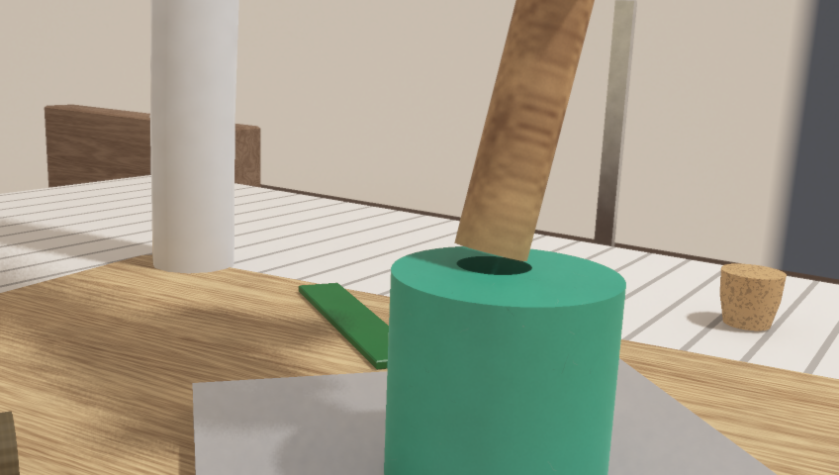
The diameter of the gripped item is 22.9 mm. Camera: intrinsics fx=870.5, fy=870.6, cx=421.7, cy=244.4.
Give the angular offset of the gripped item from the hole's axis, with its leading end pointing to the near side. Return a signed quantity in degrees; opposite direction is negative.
11
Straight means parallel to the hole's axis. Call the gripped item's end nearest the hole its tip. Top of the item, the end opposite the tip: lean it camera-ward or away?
Camera-ward
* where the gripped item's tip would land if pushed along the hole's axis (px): (489,264)
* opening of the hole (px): (494,265)
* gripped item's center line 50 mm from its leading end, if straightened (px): (500,85)
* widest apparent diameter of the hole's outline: 76 px
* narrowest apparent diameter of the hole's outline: 18 px
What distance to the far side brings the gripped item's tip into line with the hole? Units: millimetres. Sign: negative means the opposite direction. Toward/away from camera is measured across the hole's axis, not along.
-0.1
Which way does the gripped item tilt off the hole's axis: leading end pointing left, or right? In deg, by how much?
left, 11°
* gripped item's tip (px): (490,251)
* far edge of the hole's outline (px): (494,256)
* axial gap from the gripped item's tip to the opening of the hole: 4.1 mm
